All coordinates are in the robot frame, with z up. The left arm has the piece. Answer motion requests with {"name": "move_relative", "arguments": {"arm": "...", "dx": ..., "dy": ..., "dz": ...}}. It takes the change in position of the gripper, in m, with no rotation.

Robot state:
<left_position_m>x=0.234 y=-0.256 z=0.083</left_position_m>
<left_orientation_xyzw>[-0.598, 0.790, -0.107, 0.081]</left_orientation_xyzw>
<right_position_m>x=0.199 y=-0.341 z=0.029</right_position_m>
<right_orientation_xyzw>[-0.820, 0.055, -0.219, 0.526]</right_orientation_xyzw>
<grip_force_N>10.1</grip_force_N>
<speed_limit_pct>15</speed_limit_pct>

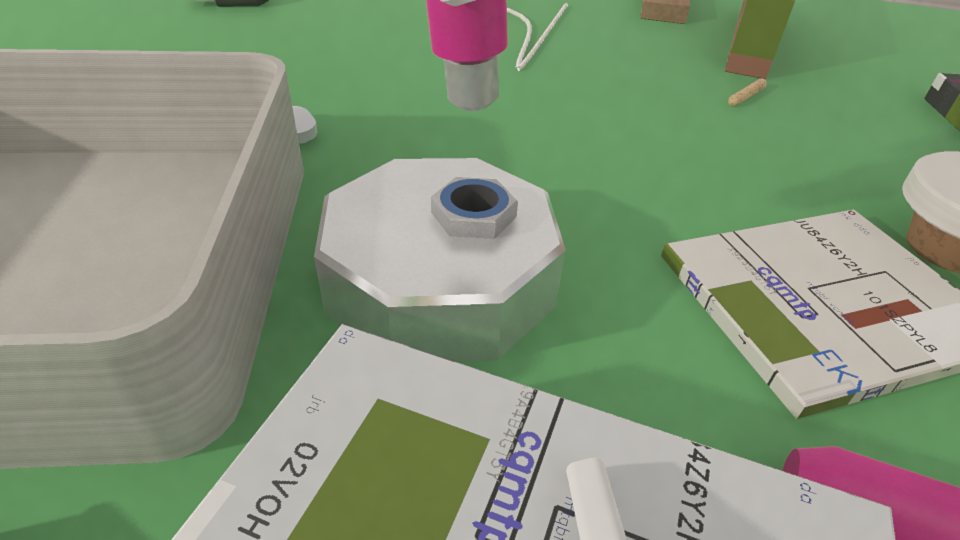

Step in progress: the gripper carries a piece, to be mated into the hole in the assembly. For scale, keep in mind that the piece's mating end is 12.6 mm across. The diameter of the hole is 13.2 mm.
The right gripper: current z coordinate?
0.029 m
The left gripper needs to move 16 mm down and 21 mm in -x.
{"name": "move_relative", "arguments": {"arm": "left", "dx": -0.021, "dy": 0.000, "dz": -0.016}}
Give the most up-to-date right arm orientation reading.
[-0.820, 0.055, -0.219, 0.526]
